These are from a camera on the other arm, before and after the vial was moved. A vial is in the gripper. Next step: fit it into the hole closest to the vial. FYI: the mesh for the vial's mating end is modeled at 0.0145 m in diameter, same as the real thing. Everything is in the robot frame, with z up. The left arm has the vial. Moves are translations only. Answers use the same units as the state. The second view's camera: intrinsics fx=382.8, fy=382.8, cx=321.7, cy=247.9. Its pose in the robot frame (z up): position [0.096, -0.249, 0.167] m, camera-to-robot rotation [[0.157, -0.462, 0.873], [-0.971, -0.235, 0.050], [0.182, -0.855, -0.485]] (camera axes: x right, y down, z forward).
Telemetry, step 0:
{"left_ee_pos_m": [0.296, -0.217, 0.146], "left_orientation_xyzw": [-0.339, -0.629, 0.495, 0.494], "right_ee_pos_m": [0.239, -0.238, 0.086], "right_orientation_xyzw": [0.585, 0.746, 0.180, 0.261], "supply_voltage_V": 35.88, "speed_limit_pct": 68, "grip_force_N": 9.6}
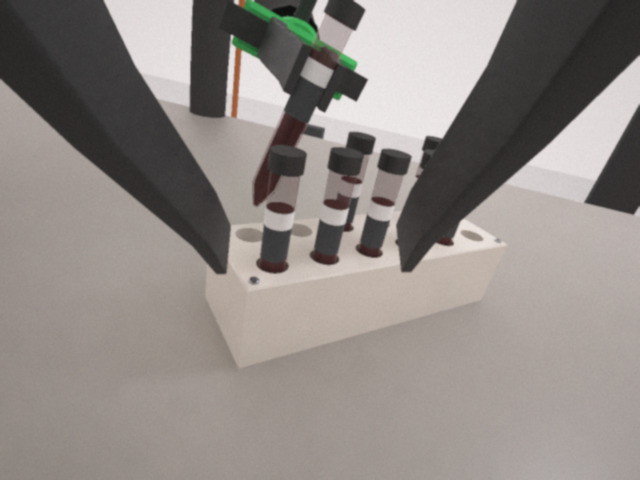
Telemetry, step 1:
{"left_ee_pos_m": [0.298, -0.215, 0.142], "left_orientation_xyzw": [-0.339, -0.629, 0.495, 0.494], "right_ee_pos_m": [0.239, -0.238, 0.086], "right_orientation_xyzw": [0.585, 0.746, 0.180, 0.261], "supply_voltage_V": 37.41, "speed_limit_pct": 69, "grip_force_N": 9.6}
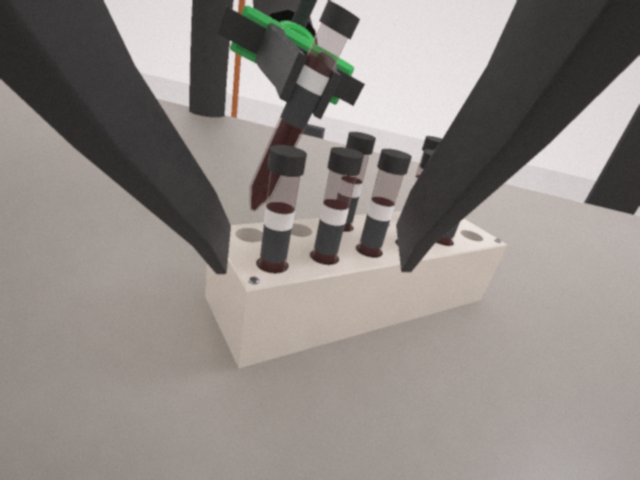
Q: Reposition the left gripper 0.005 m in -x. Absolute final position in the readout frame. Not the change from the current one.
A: [0.293, -0.215, 0.142]
